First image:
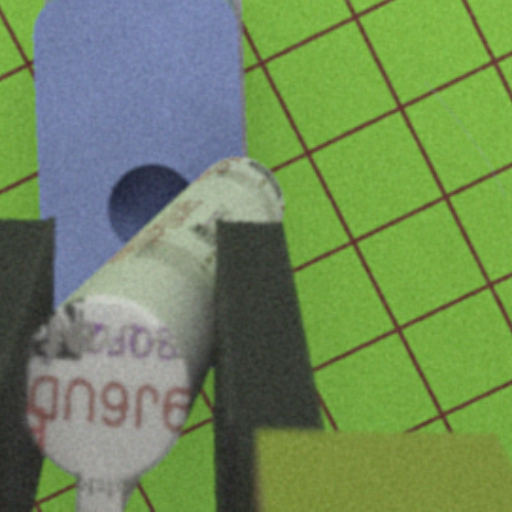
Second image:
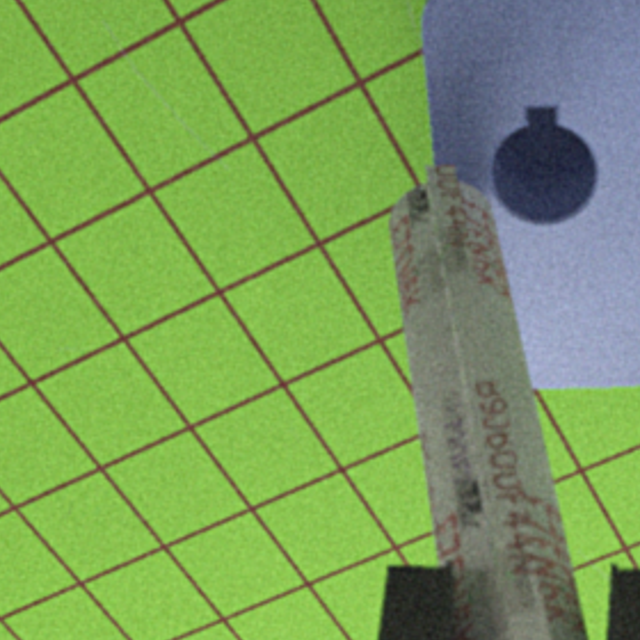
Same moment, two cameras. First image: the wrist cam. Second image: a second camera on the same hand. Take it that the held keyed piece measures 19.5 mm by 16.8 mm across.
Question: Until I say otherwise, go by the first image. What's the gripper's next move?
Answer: Tilt the held keyed piece's tail end 10° right and 11° to the far side, pivoting on its tip. Roll it 3° counterclockwise, as seen from its tail end. Shift the held keyed piece 16.3 mm left and 4.3 mm to the far side. Then slide it straight in.
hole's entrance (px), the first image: x=152, y=210
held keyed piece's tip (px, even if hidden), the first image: x=239, y=204
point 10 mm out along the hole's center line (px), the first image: x=150, y=231
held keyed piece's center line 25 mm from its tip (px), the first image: x=219, y=230
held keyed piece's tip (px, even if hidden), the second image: x=441, y=221
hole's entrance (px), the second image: x=543, y=174
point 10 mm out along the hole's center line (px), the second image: x=543, y=202
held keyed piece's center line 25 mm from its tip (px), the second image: x=460, y=327
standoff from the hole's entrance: 8.4 mm
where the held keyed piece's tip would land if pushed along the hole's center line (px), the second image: x=444, y=197
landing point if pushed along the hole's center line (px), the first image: x=237, y=187

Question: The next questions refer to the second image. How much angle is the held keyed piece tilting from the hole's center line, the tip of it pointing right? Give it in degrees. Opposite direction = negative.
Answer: -10

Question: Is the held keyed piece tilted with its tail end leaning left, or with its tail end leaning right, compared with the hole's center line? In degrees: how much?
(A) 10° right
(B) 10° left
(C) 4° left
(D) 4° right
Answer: A
